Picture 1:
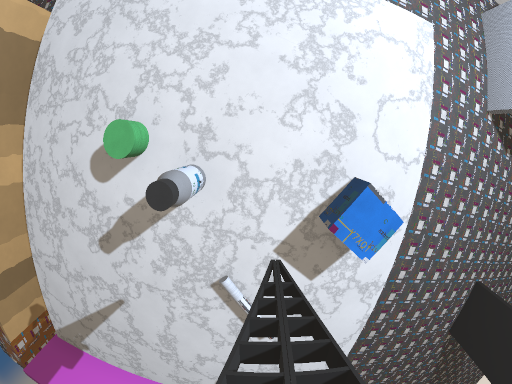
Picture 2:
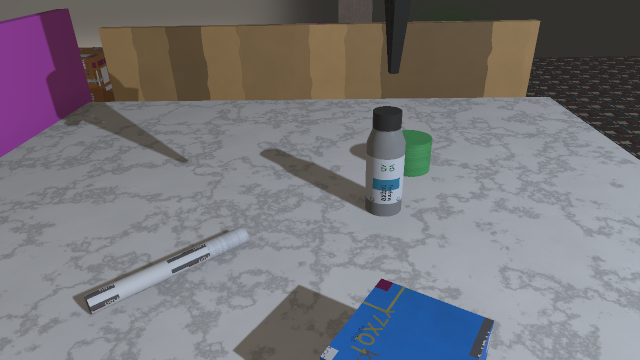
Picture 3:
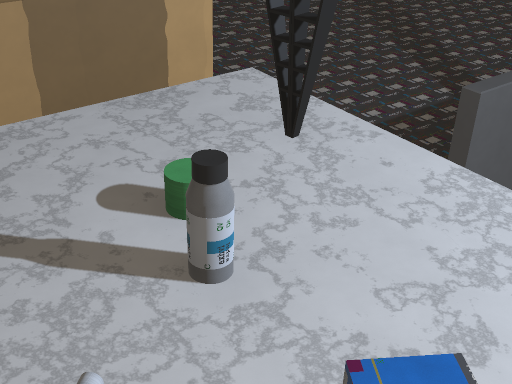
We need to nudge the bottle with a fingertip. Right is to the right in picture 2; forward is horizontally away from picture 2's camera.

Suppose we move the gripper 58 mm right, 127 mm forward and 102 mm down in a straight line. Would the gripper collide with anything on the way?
No
